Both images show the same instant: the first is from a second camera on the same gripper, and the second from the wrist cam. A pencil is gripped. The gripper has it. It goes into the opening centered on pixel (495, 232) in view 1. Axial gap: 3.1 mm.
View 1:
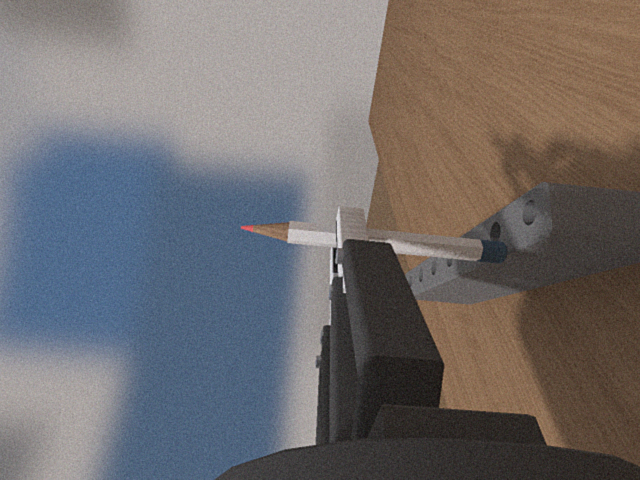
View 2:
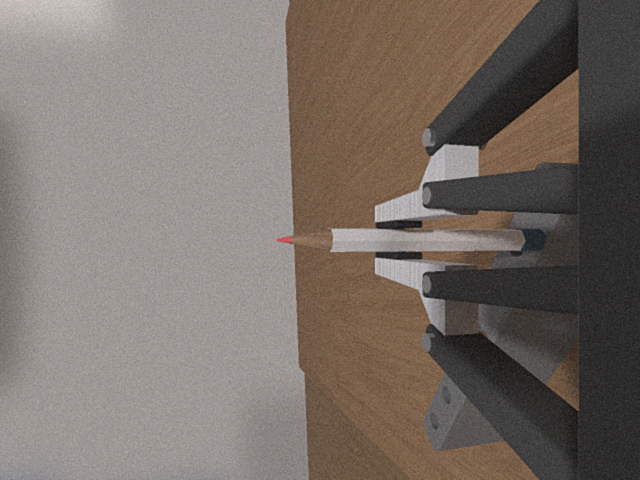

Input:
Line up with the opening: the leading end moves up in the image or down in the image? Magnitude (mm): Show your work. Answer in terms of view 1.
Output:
Leading end at [502, 252], opening at [495, 232]
Gap along the axis ≈ 3.1 mm
Pushed straight in, it lands at [510, 253]
Its miss has a component of 19.5 px down in the image
Scale that way ≈ 2.36 px/mm
Offset = 19.5 / 2.36 = 8.3 mm
So: 8.3 mm up
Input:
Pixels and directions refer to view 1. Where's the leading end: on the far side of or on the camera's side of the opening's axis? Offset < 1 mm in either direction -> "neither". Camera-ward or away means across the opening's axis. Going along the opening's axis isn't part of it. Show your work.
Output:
View 1: leading end at [502, 252], opening at [495, 232]
View 2: leading end at [539, 239], opening at [516, 246]
Let g be the gap along the axis, d the offset away from view 1's camera, and s the offset downward in view 1
s ≈ 8.2 mm
In view 1 it looks -3.8 mm out along the axis: 0.9 g + 0.44 d - 0.01 s = -3.8
In view 2 it looks -2.3 mm across the axis (down is positive): 0.6 d + 0.8 s = -2.3
Solving: g = 3.1 mm, d = -14.8 mm
So: camera's side
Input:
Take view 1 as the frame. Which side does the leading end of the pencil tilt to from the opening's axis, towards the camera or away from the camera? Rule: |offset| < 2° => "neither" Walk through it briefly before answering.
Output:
If it were straight, the pencil would be seen about 63° from end-on
It's seen about 62° from end-on
Its back end leans 63 - 62 = 1° towards the camera, so its leading end points away from the camera
So: neither
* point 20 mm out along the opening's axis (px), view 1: [450, 228]
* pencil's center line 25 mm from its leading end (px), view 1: [442, 246]
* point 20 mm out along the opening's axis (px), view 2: [476, 247]
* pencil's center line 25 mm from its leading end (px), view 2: [485, 239]
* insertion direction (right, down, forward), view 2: [0.97, -0.02, 0.23]
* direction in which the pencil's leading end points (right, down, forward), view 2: [0.97, 0.00, 0.25]
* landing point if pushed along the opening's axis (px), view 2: [545, 239]
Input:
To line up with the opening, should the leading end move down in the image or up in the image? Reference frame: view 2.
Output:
down
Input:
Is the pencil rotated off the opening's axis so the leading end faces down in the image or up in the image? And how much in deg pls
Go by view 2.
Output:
1° down
